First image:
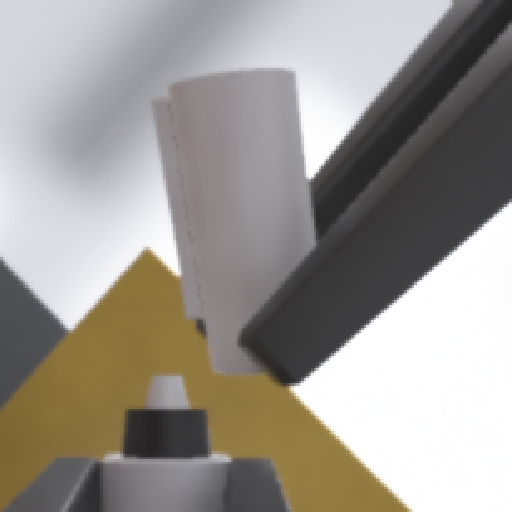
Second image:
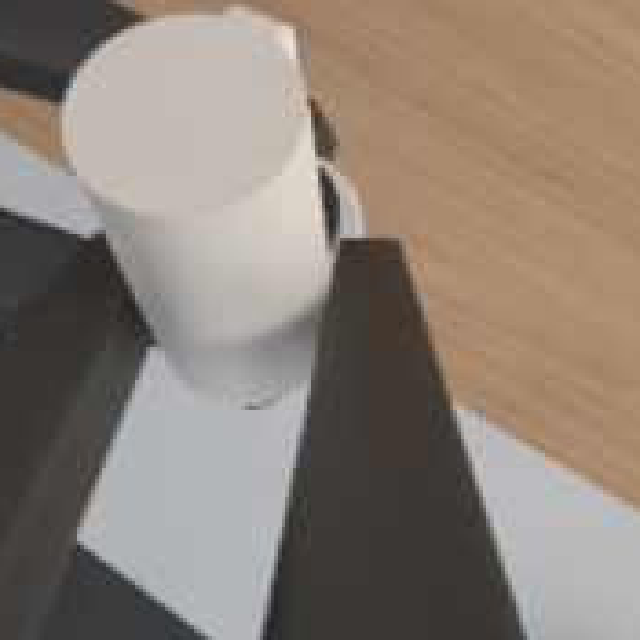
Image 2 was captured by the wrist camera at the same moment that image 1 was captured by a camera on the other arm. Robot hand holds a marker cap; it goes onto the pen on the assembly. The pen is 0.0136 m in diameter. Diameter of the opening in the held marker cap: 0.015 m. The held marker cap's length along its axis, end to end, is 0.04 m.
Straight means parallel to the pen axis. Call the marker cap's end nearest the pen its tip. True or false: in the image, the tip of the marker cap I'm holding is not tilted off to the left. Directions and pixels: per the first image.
True
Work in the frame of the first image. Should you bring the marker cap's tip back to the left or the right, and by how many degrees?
The left, 9°
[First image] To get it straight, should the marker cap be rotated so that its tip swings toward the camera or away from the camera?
Toward the camera
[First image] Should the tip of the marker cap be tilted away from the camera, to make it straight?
No
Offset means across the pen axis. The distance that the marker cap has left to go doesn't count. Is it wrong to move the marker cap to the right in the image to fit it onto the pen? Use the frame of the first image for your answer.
Yes
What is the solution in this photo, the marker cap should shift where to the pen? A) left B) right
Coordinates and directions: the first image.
A
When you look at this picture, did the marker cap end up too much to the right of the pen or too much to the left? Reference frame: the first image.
right
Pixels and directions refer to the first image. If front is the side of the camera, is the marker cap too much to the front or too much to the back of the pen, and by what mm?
Too much to the back, 1.0 mm.
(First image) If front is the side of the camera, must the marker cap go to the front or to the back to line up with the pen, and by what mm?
To the front, 1.0 mm.
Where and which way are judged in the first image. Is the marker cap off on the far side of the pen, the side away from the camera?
Yes
